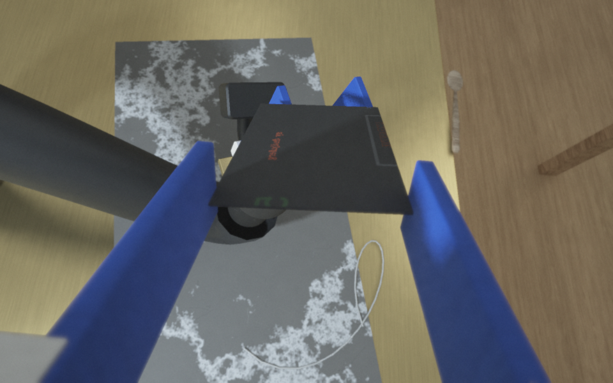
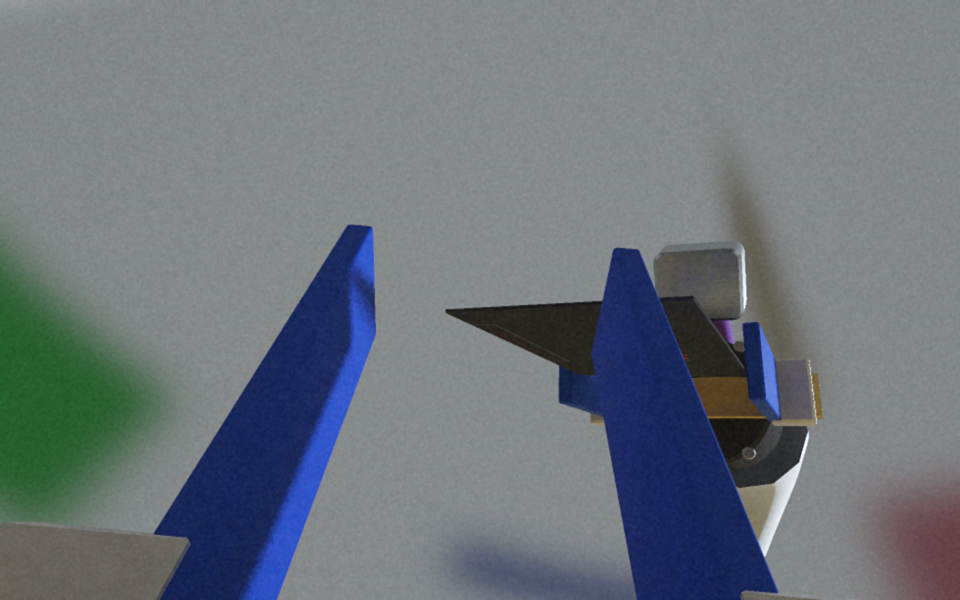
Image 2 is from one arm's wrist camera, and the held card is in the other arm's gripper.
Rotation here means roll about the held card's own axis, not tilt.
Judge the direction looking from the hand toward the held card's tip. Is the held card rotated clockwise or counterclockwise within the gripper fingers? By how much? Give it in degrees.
Counterclockwise, 3°
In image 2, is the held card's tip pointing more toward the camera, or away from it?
Toward
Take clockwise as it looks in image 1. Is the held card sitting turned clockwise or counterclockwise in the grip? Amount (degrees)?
Counterclockwise, 3°
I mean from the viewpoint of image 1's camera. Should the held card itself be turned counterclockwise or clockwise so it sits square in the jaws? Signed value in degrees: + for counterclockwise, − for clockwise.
-3
